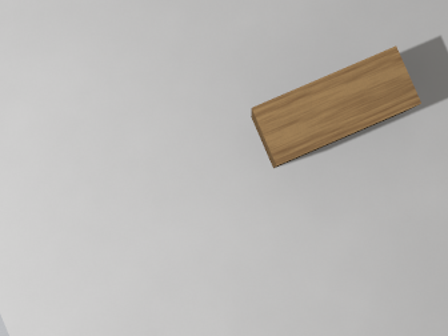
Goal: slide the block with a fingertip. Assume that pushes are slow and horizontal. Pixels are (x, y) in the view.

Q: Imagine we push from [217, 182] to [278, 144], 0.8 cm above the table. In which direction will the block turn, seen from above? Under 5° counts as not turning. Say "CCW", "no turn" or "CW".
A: no turn
